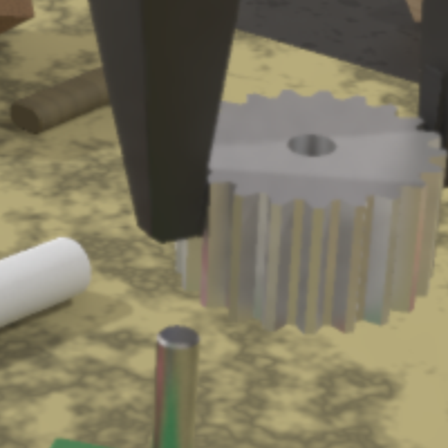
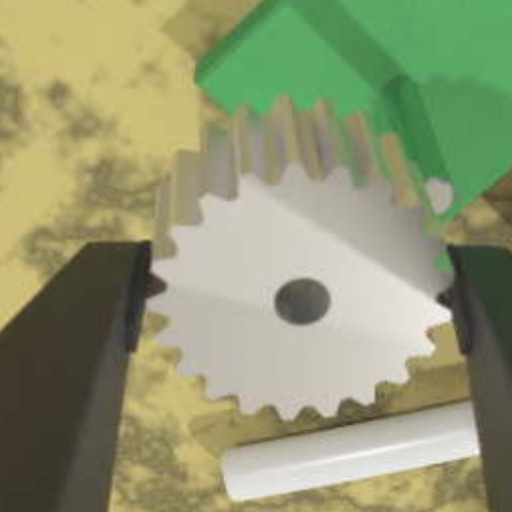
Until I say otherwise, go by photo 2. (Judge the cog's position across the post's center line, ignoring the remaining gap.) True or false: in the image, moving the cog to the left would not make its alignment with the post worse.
False
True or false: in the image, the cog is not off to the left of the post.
False
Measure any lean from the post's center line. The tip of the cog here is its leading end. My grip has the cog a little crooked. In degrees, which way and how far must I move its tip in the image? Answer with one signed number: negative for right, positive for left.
-2°
